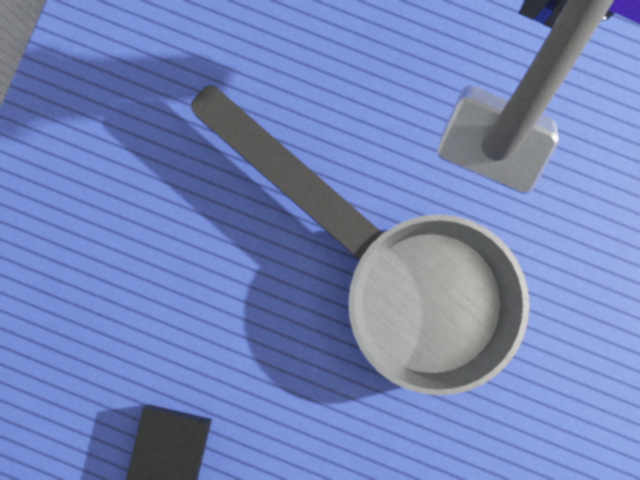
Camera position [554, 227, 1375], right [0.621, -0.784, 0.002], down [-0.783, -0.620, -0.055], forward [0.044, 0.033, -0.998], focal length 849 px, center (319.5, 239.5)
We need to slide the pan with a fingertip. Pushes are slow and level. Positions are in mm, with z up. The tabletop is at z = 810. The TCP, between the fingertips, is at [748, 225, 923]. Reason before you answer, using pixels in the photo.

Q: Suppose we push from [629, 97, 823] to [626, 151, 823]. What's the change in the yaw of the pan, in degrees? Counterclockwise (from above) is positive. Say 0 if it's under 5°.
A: Center of mass: [415, 287]
Path: [547, 319] to [479, 272]
Looking along the push, its line passes 32 mm right of the center of mass.
Pushing on the right turns it counterclockwise.
Answer: 16
